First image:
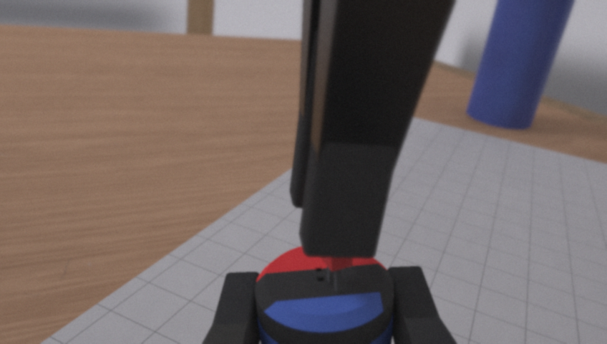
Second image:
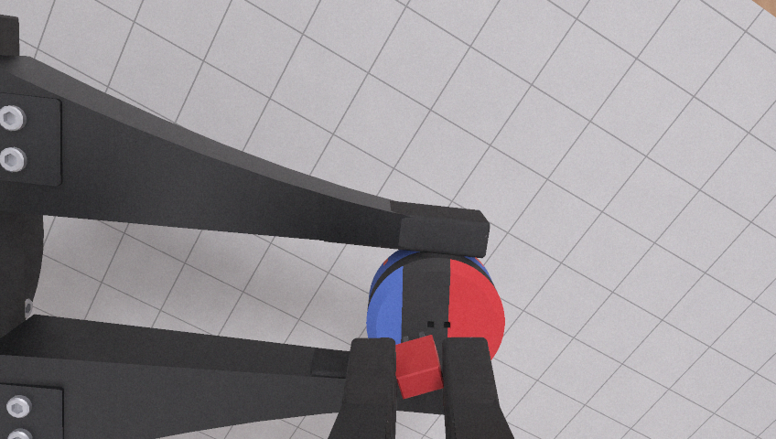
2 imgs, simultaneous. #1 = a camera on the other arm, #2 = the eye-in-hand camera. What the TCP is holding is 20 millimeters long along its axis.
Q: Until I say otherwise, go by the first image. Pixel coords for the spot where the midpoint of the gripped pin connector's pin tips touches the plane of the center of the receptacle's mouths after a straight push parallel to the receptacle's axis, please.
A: (334, 287)

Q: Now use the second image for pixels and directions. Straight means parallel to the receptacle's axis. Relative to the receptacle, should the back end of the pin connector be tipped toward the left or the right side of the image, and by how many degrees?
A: Toward the left side, 2 degrees

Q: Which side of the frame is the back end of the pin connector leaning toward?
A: Right

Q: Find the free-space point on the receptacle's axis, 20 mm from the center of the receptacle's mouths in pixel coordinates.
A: (446, 369)

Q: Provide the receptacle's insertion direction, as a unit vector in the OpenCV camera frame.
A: [0.01, -0.23, 0.97]

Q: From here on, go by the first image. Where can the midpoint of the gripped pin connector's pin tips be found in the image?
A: (334, 285)

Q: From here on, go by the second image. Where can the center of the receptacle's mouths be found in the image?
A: (438, 325)

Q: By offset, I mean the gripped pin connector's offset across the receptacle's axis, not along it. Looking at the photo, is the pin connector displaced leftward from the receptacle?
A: Yes

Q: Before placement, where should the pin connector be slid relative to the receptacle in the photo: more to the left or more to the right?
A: It should be slid more to the right.

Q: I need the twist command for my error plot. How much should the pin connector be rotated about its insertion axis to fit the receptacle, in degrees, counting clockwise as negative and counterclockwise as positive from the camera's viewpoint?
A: -18°

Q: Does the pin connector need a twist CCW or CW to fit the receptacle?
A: It needs an 18° twist CW.

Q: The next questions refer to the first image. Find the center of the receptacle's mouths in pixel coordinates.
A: (319, 273)

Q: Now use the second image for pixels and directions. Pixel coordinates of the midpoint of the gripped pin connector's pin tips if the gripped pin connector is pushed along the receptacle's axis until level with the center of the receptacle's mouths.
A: (413, 335)

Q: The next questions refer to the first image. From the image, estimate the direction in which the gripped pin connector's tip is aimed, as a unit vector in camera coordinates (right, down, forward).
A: [0.05, 0.92, 0.38]

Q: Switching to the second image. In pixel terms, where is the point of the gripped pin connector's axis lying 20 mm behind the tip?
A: (420, 382)

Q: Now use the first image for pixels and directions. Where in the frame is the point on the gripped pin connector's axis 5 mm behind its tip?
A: (333, 264)

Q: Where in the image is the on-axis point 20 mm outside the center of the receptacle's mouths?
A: (316, 190)

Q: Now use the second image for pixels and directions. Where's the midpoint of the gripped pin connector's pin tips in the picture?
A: (413, 336)

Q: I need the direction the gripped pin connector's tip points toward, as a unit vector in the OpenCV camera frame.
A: [-0.02, -0.24, 0.97]

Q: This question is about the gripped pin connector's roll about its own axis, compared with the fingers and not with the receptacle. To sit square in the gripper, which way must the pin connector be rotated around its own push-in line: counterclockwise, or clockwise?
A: It must be rotated clockwise, by 15 degrees.

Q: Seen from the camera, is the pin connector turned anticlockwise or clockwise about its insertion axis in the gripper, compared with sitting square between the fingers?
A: Anticlockwise

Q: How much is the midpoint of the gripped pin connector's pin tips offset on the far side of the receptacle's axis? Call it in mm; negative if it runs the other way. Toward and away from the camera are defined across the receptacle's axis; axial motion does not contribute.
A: 2

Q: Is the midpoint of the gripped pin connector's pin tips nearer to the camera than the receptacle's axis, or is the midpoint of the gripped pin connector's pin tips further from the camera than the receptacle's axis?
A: further
